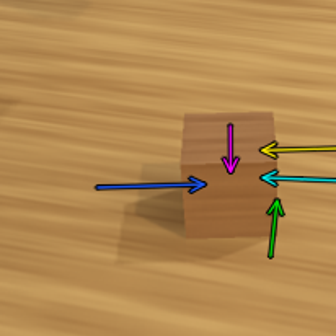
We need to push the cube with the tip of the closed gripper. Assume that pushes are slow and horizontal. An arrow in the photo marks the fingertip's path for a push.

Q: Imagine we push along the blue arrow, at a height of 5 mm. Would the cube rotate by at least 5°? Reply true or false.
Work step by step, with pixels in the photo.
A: The push goes from [97, 187] to [203, 184].
In the photo, it goes mostly right.
The center of mass is at [230, 174]. Projected to the push's height, it's at [231, 196].
The push's line passes above the center of mass.
Pushing right, above the center of mass, turns it clockwise.
Answer: true
